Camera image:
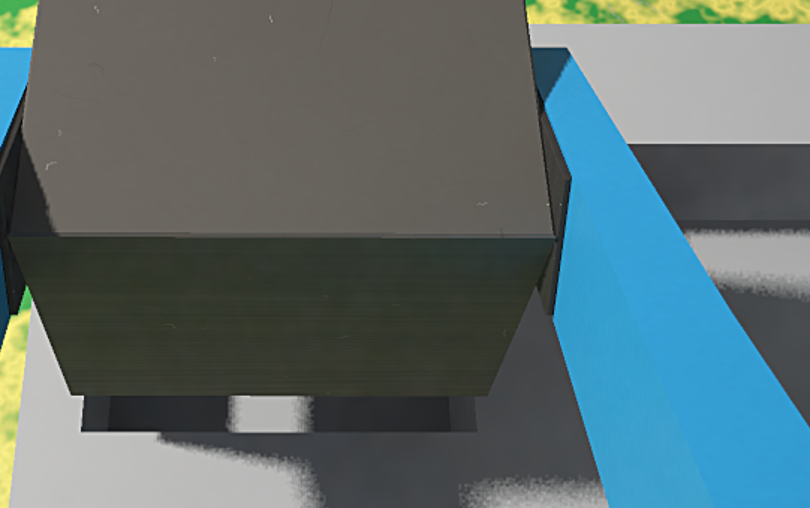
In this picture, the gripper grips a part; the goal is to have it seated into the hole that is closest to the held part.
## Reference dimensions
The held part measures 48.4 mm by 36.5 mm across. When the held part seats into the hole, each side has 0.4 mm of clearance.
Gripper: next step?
It's lined up and straight, so slide it straight in.
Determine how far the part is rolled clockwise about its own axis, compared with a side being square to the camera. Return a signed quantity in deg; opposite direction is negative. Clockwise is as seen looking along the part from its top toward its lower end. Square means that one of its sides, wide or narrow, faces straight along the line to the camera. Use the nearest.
-0.7
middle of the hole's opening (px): (279, 293)
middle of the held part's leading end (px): (279, 255)
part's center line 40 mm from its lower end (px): (282, 73)
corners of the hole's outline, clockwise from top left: (103, 170), (455, 170), (477, 432), (80, 432)
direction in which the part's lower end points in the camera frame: [-0.01, 0.53, 0.85]
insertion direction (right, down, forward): [0.00, 0.52, 0.85]
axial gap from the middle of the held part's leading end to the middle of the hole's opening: 11.2 mm
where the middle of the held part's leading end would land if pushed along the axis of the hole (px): (279, 292)
